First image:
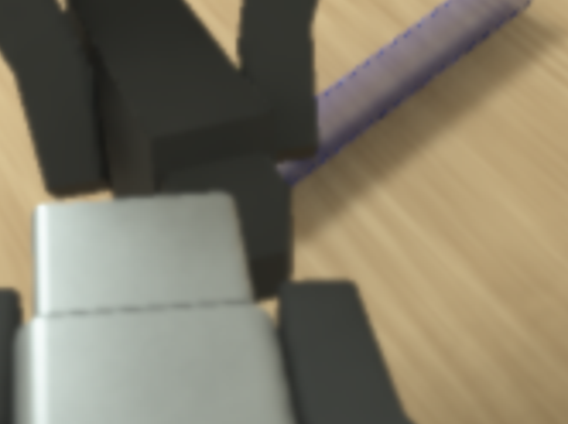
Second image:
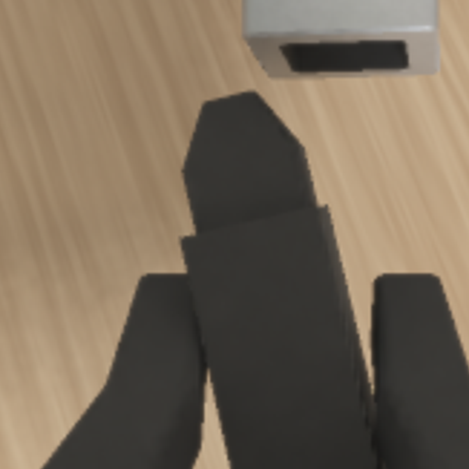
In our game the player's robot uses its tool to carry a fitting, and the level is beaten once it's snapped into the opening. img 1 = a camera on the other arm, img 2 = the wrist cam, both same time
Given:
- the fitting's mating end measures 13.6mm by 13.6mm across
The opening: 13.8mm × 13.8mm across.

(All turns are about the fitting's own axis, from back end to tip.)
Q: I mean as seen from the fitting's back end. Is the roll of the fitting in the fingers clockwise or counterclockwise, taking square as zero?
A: counterclockwise
